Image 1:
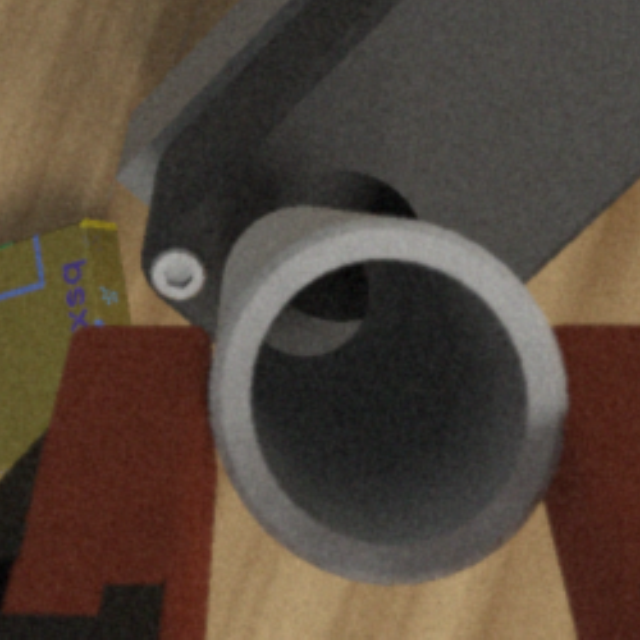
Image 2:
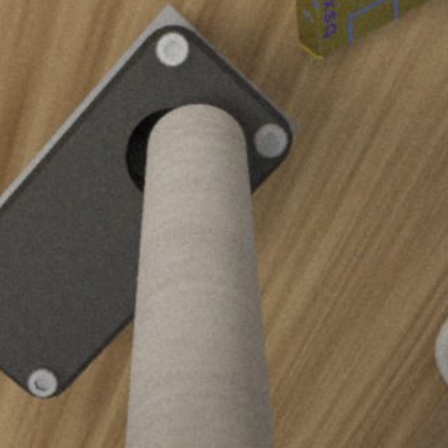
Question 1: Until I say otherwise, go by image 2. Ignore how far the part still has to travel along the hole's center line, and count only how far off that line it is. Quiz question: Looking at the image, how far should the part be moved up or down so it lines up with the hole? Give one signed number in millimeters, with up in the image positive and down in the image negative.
-2.3 mm
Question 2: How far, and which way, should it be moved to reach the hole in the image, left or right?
4.4 mm left
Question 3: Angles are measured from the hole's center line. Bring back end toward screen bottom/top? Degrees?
Toward screen top, 24.3°
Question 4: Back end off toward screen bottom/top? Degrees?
Toward screen bottom, 24.3°
